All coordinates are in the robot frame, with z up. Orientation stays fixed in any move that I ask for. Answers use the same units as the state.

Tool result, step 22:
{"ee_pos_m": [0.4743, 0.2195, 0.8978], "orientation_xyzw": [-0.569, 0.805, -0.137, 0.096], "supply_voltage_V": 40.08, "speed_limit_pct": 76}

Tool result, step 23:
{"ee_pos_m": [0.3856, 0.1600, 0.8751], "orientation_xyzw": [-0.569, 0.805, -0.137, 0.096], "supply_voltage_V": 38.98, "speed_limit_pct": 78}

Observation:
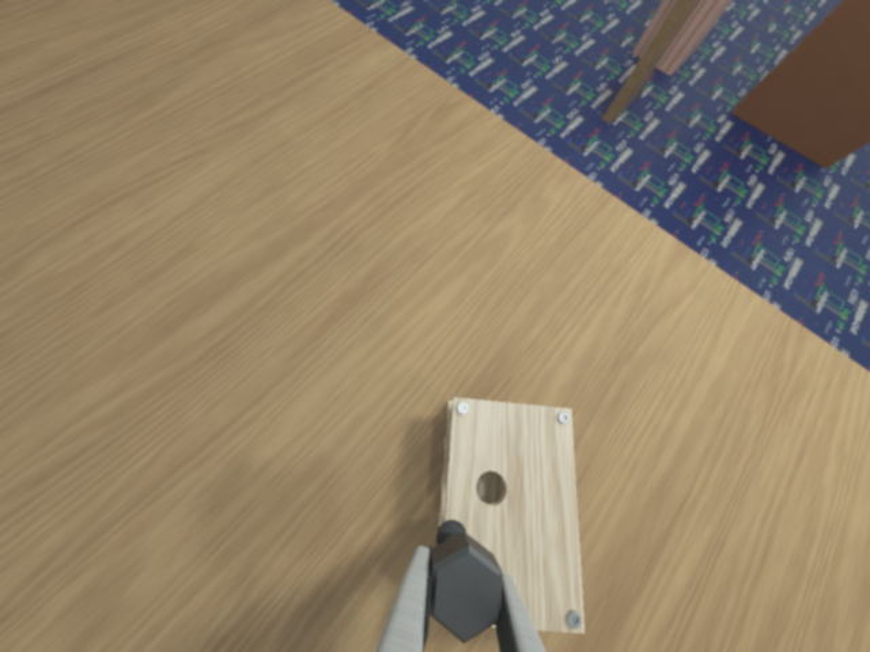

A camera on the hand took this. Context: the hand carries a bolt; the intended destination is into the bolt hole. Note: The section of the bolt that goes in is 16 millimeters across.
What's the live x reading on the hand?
0.3856

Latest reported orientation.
[-0.569, 0.805, -0.137, 0.096]

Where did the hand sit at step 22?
[0.4743, 0.2195, 0.8978]
